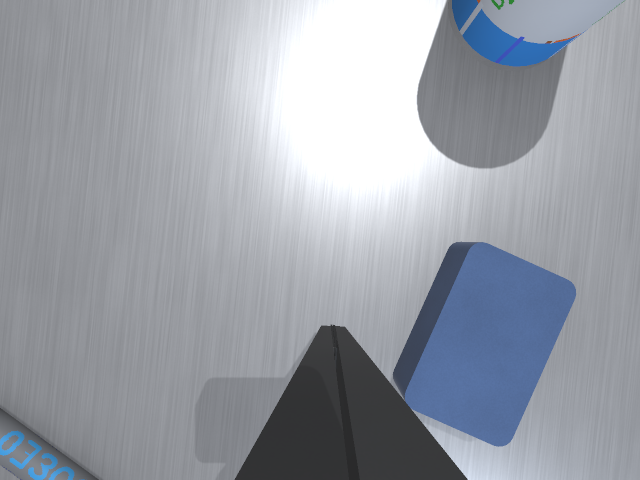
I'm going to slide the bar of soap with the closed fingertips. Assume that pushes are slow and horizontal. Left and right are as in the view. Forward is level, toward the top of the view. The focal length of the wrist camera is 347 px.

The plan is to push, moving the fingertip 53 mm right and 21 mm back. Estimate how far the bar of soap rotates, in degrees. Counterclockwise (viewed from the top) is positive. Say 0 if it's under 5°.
25
